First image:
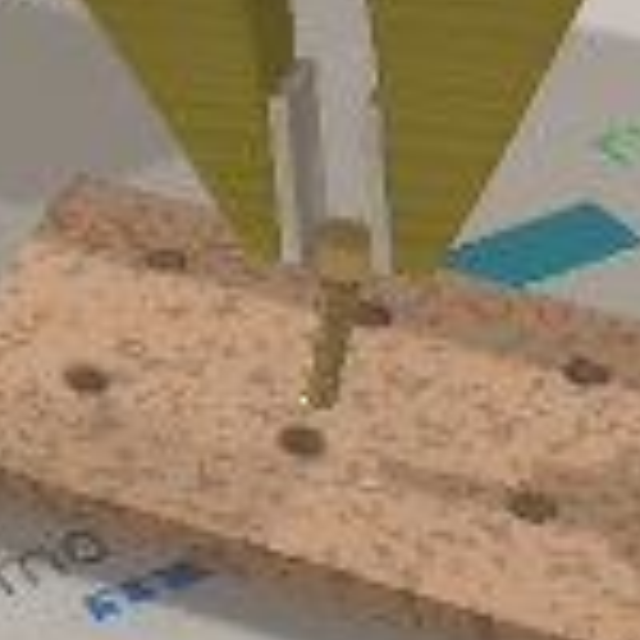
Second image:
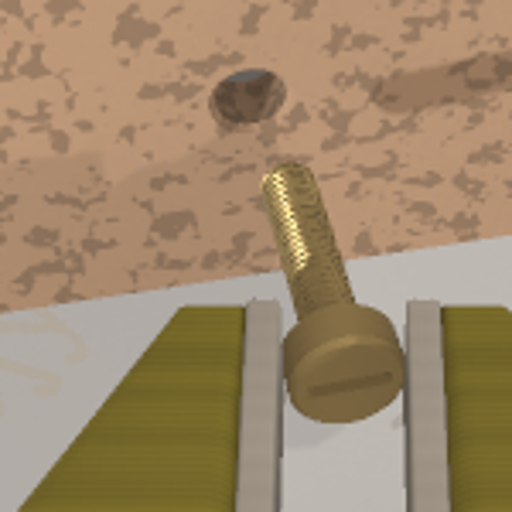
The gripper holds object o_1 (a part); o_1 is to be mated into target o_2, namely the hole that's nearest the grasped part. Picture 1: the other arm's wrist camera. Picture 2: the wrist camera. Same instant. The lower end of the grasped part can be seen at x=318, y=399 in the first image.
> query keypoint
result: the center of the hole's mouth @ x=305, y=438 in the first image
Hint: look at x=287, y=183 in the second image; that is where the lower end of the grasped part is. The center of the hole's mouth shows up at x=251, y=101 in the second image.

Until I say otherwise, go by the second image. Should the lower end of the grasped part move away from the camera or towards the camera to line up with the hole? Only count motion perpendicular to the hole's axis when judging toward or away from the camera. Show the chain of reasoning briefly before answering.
The second image: tip at x=287, y=183, hole at x=251, y=101
The first image: tip at x=318, y=399, hole at x=305, y=438
Let g be the gap along the axis, d the offset away from the second image's camera, and s the offset to the right in the second image
s ≈ 1.2 mm
In the second image it looks 6.1 mm out along the axis: 0.67 g + 0.74 d - 0.01 s = 6.1
In the first image it looks 4.3 mm out along the axis: 0.78 g - 0.62 d - 0.09 s = 4.3
Solving: g = 7.1 mm, d = 1.8 mm
Answer: towards

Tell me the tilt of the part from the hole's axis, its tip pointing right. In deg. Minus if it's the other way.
-3

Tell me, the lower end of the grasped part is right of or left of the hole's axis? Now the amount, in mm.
1.2 mm right

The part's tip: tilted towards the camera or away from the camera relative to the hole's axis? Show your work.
If it were straight, the part would be seen about 45° from end-on
It's seen about 40° from end-on
Its rear end leans 45 - 40 = 5° towards the camera, so its tip points away from the camera
Answer: away
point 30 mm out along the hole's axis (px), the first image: x=330, y=209
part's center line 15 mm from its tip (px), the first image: x=341, y=278
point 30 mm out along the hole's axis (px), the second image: x=322, y=430
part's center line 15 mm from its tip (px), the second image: x=331, y=327
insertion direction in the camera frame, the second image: [-0.18, -0.74, 0.65]
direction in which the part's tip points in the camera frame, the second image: [-0.21, -0.67, 0.72]
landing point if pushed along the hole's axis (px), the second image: x=272, y=116
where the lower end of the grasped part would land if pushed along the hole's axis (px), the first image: x=313, y=451
